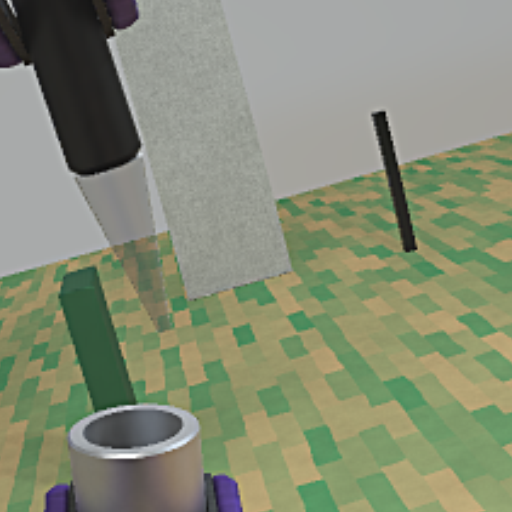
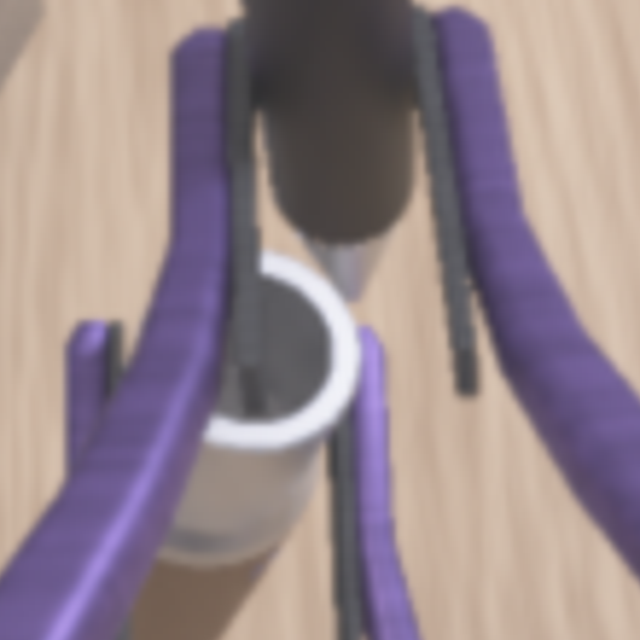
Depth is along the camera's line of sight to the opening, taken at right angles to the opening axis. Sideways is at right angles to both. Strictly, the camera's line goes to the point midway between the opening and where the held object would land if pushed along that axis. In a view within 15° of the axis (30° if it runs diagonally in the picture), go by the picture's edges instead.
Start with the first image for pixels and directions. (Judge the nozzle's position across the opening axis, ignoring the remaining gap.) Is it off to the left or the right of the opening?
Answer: right
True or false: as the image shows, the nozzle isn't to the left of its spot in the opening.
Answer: True
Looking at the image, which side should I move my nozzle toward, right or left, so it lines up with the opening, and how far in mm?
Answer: Left, 5.2 mm
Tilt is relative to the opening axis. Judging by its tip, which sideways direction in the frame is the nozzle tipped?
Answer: Right
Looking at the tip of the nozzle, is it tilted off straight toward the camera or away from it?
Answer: Away
